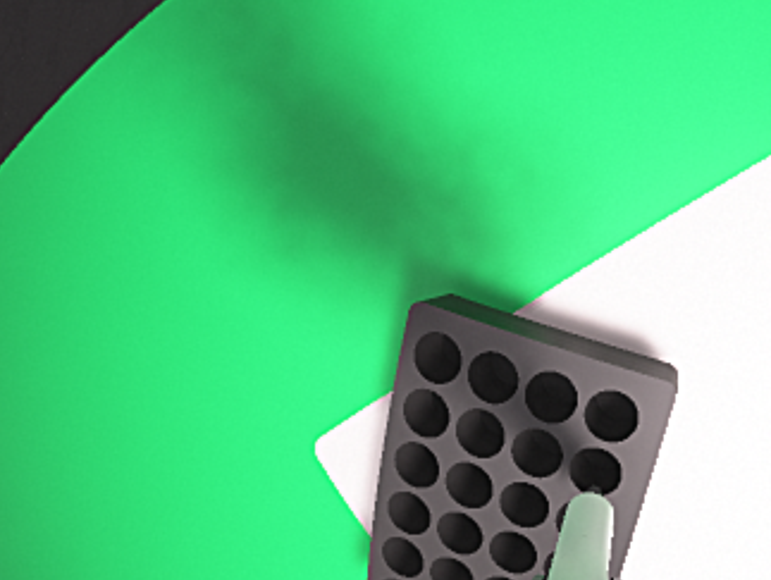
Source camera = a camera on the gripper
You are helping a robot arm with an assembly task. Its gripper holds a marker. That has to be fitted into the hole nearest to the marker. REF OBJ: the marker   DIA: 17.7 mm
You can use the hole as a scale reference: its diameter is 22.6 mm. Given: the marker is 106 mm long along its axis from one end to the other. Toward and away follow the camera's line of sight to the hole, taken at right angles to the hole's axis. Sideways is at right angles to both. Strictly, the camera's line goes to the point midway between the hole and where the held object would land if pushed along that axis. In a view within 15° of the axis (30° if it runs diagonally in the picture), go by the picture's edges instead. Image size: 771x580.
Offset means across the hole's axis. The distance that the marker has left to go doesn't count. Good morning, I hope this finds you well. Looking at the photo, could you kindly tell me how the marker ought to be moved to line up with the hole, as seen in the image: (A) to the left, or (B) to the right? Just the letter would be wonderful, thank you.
A
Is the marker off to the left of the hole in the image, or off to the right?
It's off to the right.
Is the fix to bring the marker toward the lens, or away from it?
Toward the lens, 4 mm.
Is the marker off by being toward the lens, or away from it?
Away from the lens, 4 mm.
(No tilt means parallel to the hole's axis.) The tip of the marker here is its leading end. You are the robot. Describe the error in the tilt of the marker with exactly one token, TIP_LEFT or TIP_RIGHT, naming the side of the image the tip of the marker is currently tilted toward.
TIP_LEFT
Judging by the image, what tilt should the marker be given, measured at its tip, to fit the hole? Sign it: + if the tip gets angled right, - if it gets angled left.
4°
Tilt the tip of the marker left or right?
Right
